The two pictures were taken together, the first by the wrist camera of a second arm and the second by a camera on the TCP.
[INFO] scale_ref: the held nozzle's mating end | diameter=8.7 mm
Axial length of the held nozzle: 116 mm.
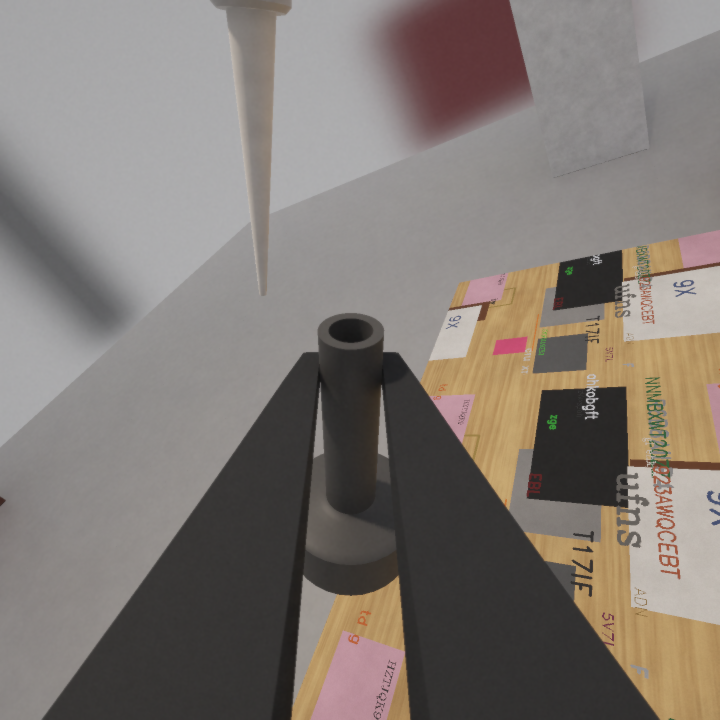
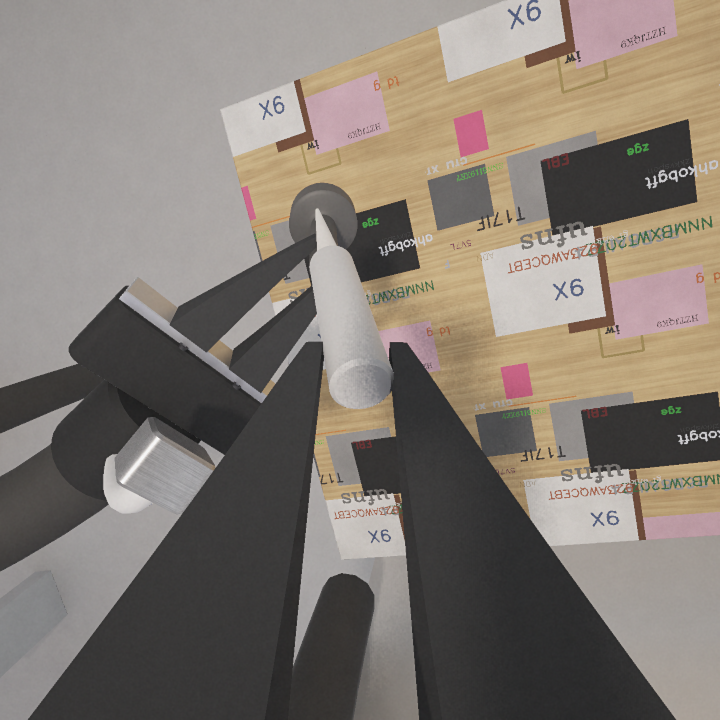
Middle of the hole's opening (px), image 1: x=350, y=330
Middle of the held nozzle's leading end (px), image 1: x=263, y=294
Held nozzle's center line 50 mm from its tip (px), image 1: x=252, y=43
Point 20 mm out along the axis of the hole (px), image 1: x=350, y=240
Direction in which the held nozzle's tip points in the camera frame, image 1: [-0.07, 0.84, 0.54]
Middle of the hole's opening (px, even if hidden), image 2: x=324, y=268
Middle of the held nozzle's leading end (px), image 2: x=317, y=210
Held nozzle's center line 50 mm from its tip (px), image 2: x=329, y=259
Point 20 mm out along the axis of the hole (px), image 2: x=325, y=287
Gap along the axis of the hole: 0.2 mm
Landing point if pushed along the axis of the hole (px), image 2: x=317, y=210
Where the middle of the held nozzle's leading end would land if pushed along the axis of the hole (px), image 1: x=263, y=295

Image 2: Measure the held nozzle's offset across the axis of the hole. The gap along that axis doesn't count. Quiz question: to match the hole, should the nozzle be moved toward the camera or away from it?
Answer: Away from it

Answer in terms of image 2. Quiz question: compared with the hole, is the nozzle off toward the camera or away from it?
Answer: Toward it

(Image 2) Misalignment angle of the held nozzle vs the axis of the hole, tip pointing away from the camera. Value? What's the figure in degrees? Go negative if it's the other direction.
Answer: -1

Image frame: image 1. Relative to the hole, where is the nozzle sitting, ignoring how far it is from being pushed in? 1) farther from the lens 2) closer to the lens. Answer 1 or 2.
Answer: 1

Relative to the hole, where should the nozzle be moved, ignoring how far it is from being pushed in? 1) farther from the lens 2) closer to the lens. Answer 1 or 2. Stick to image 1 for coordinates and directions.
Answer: 2
